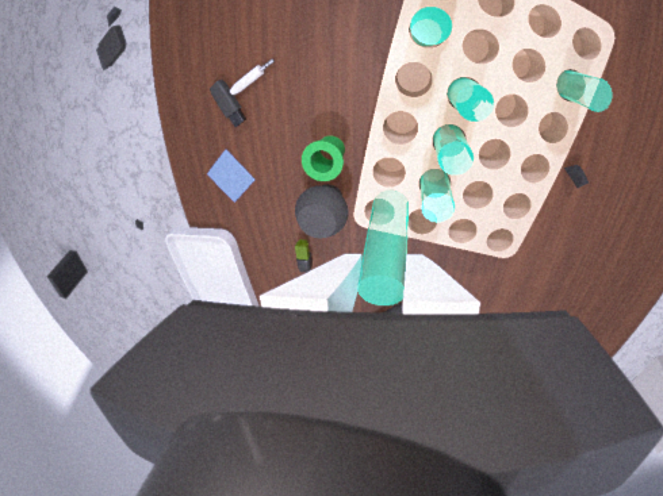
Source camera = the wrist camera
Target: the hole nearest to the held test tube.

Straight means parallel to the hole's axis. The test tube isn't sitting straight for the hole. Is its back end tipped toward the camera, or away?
Away

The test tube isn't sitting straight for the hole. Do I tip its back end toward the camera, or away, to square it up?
Toward

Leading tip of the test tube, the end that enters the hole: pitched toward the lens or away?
Toward the lens

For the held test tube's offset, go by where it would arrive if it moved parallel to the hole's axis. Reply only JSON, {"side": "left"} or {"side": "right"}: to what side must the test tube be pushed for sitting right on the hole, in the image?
{"side": "left"}

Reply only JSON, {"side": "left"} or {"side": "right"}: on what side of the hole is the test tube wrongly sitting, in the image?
{"side": "right"}

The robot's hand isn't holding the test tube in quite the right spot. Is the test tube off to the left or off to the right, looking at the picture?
It's off to the right.
